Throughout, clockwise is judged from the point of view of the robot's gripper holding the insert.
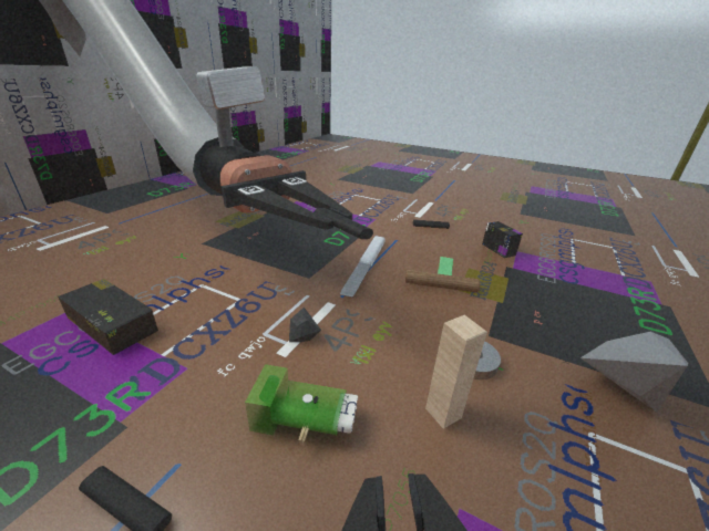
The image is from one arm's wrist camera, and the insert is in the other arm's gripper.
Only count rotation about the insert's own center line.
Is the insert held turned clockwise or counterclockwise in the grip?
counterclockwise
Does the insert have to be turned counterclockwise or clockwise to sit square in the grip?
clockwise
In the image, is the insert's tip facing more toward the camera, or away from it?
toward
